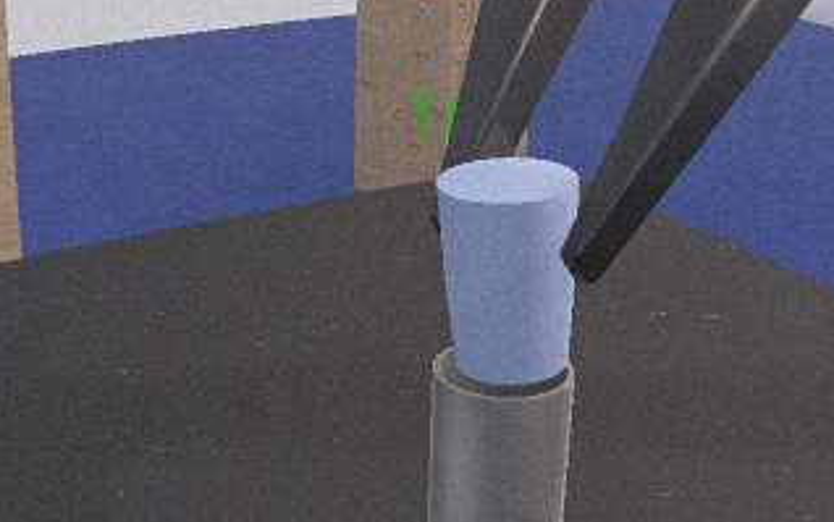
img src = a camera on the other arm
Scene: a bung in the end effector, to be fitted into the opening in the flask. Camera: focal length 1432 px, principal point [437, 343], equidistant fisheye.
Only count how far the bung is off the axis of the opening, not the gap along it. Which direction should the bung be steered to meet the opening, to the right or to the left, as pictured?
It should be steered to the left.

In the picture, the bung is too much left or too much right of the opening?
Too much right

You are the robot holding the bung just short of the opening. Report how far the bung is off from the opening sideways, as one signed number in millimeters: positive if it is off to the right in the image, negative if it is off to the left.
+1.8 mm

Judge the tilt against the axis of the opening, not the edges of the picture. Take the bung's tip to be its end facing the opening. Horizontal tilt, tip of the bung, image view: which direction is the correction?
Left

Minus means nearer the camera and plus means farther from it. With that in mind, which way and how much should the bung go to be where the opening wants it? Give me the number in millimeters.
-2.6 mm

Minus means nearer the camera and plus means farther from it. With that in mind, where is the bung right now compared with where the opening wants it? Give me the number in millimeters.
+2.6 mm

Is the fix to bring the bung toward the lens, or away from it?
Toward the lens, 2.6 mm.
